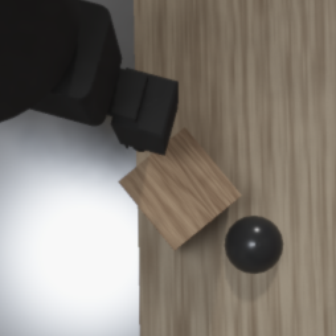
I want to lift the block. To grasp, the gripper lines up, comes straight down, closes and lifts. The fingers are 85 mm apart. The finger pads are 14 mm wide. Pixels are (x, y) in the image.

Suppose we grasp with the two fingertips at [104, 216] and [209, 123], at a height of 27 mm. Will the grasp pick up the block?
Yes
